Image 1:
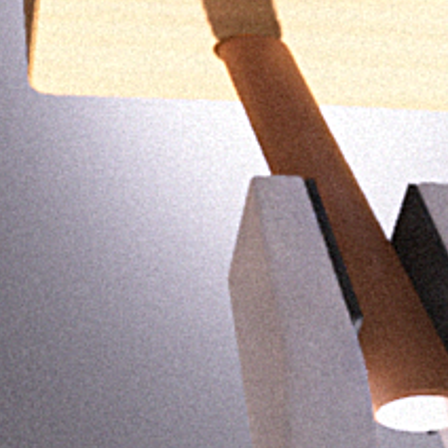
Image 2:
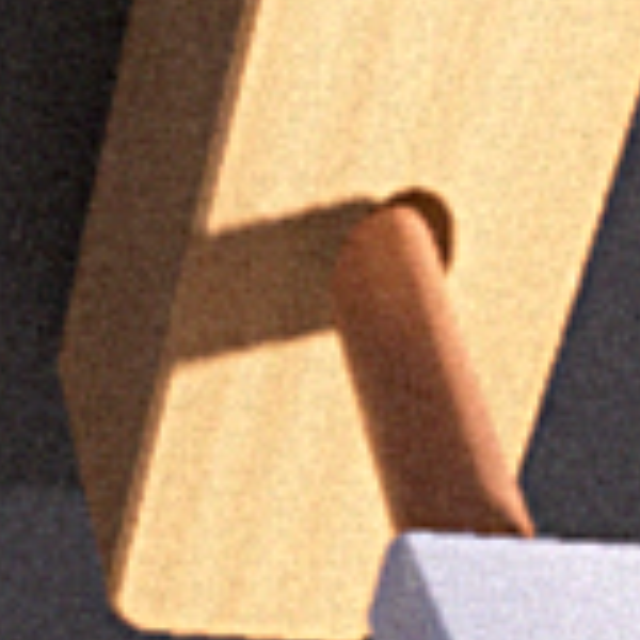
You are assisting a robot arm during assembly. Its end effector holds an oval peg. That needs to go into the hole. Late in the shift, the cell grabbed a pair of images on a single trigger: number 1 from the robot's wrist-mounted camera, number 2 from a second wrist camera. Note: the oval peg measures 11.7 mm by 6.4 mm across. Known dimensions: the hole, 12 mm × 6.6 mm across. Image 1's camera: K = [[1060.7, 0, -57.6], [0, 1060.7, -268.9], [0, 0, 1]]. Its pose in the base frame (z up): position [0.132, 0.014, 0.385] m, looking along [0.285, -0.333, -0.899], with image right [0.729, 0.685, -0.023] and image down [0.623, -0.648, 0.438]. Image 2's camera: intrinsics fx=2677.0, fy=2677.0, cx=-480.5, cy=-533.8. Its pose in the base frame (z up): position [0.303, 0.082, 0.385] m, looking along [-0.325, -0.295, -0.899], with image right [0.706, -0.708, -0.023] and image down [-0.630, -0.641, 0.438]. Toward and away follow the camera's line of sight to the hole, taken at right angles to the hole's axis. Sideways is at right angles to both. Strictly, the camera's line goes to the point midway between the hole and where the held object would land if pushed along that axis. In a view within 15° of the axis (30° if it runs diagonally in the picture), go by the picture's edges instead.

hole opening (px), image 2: [399, 260]
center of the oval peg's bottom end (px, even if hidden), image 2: [379, 274]
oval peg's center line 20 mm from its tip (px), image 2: [449, 498]
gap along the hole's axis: 1.5 mm
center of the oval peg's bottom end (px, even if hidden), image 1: [253, 48]
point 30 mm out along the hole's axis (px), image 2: [544, 637]
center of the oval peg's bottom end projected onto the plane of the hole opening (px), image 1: [251, 42]
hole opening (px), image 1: [248, 50]

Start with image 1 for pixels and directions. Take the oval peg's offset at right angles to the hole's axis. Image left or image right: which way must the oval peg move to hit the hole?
Image left

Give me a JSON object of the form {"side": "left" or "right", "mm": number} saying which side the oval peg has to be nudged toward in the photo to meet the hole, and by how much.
{"side": "left", "mm": 0.8}
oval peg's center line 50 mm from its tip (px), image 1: [379, 316]
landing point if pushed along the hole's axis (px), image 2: [373, 257]
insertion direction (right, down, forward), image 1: [0.02, -0.44, 0.90]

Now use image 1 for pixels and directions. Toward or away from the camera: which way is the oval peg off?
Toward the camera
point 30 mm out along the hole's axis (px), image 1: [298, 200]
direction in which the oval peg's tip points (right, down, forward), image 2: [0.09, -0.38, 0.92]
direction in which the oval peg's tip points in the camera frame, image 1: [-0.04, -0.38, 0.93]

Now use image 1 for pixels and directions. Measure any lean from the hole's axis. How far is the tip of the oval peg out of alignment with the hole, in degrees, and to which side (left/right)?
5 degrees, left

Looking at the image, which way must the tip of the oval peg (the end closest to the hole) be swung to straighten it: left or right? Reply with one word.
right

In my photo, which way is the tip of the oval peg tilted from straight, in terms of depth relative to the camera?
Away from the camera

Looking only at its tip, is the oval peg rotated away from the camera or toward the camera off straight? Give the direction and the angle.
Away from the camera, 2°

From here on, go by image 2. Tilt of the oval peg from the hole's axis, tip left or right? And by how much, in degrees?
right, 2 degrees

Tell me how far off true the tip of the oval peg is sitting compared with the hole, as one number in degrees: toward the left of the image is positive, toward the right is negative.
-2°
